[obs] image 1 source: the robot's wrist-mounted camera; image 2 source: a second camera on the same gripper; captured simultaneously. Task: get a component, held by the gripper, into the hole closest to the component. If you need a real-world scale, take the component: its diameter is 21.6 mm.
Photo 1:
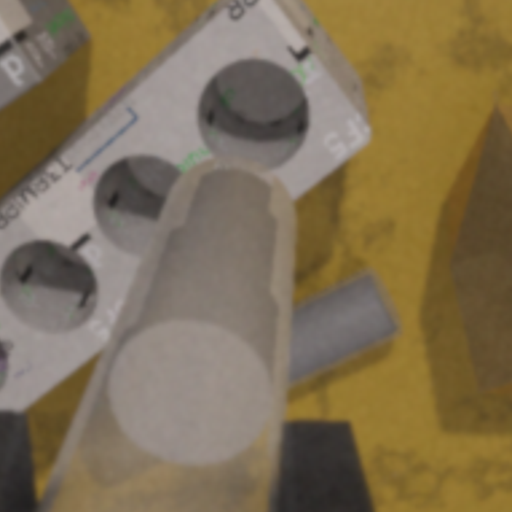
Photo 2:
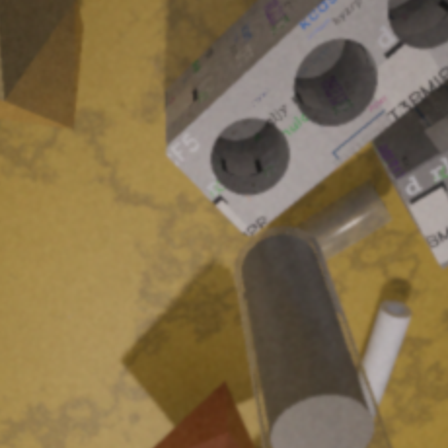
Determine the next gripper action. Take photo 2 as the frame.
It's lined up and straight, so push it straight in.
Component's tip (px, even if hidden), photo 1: (230, 220)
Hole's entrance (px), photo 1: (253, 117)
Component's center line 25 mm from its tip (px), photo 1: (216, 280)
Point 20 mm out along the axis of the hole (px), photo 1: (247, 141)
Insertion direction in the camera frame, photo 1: [0.10, -0.50, 0.86]
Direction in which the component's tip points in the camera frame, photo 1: [0.10, -0.50, 0.86]
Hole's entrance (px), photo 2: (250, 158)
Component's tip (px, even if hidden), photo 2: (278, 265)
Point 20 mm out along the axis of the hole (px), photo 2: (257, 186)
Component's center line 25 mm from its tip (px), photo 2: (294, 326)
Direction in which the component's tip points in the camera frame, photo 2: [-0.06, -0.65, 0.76]
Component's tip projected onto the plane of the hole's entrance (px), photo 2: (250, 156)
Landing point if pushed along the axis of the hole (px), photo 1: (253, 120)

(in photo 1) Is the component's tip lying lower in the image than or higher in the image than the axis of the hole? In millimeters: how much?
0.7 mm lower
